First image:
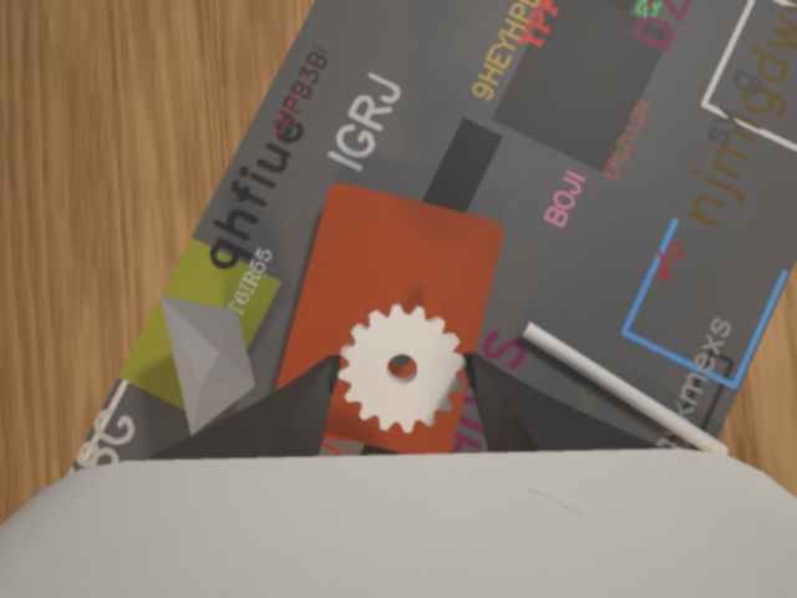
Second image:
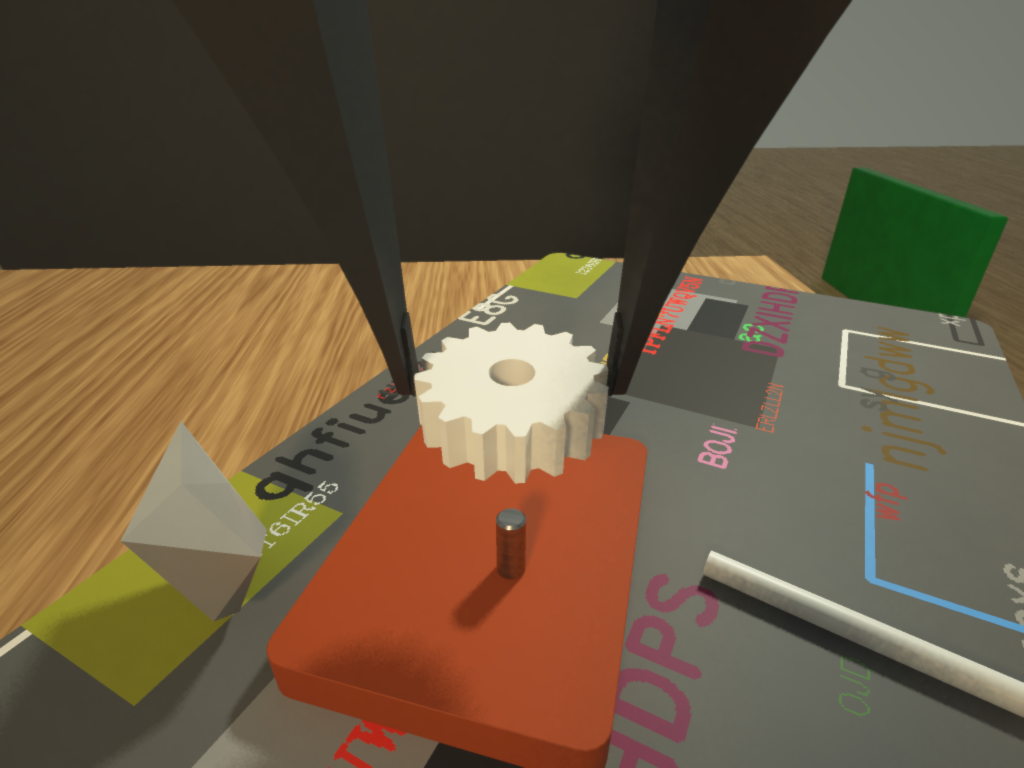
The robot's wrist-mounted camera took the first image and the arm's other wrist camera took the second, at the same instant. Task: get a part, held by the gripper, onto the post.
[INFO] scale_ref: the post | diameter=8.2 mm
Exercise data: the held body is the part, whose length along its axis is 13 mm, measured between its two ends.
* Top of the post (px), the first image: (401, 357)
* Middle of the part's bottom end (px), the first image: (402, 363)
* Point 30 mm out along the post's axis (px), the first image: (401, 361)
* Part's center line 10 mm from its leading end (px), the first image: (402, 367)
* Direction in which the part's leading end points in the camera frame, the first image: [0.00, -0.03, 1.00]
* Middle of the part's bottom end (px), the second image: (512, 416)
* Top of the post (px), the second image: (511, 517)
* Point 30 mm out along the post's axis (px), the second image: (510, 425)
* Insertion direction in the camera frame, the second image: [0.00, 0.86, 0.51]
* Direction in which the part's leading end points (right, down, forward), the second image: [0.00, 0.80, 0.60]
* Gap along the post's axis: 32.9 mm
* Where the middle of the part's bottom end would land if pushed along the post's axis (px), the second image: (512, 518)
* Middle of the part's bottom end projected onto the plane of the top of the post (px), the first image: (401, 358)
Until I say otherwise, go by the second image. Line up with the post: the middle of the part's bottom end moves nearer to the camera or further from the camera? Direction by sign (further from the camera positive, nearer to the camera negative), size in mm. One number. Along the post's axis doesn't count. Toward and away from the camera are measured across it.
0.5
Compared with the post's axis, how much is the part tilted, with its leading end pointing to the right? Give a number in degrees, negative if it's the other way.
0
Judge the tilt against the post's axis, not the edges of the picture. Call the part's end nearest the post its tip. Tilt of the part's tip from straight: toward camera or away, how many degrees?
Away, 6°
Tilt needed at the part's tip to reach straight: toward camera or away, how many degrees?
Toward, 6°
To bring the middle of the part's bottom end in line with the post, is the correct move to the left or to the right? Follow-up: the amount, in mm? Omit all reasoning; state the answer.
0.3 mm left
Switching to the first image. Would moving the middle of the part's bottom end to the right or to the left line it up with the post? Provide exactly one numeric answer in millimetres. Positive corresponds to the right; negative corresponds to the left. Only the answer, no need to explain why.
-0.3
